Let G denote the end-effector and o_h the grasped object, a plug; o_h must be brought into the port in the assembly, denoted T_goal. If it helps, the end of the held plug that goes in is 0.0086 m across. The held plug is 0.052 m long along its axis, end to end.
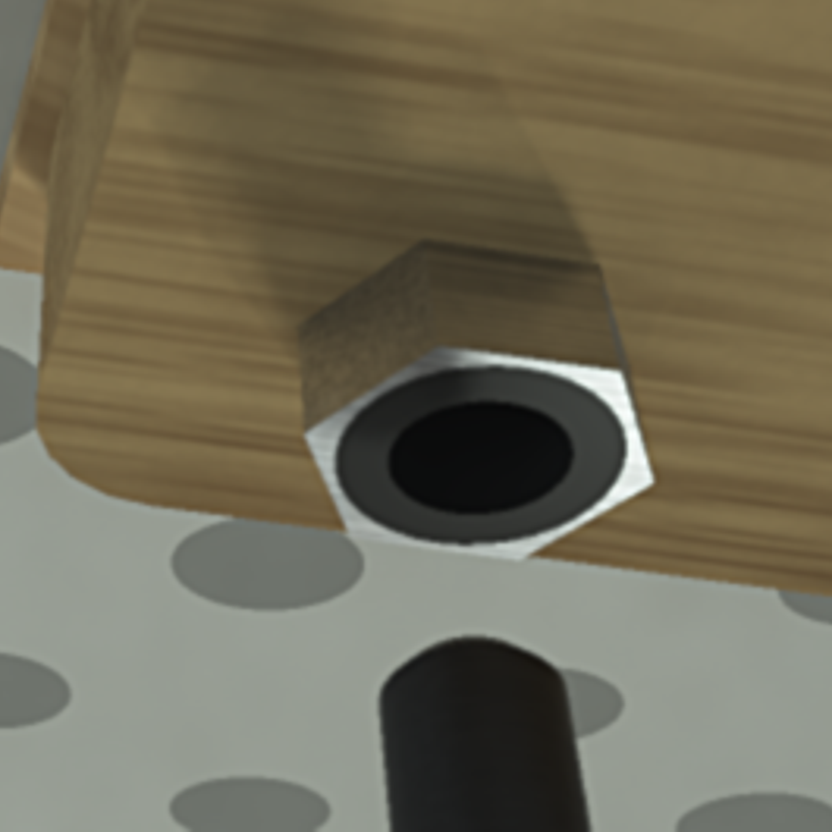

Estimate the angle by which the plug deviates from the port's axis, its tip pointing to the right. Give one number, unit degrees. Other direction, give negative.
-1
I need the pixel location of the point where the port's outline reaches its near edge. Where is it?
[473, 400]
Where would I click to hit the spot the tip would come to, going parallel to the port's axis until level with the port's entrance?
[449, 510]
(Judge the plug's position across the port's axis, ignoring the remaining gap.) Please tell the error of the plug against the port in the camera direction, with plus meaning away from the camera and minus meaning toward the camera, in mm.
+4 mm
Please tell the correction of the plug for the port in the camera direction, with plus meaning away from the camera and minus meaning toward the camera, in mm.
-4 mm
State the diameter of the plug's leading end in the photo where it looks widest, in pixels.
131 px
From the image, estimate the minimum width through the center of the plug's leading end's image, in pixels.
79 px
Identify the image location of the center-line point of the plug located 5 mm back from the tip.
[482, 774]
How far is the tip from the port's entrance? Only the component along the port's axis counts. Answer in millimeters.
9 mm
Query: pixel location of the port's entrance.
[480, 458]
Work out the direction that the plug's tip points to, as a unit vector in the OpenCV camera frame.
[0.02, -0.58, 0.81]
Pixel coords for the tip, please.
[469, 676]
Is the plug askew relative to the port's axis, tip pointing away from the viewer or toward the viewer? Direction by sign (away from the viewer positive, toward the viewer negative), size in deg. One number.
4
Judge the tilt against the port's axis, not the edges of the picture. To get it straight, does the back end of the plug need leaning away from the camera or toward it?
Away from the camera
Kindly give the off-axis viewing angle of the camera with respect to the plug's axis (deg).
55°
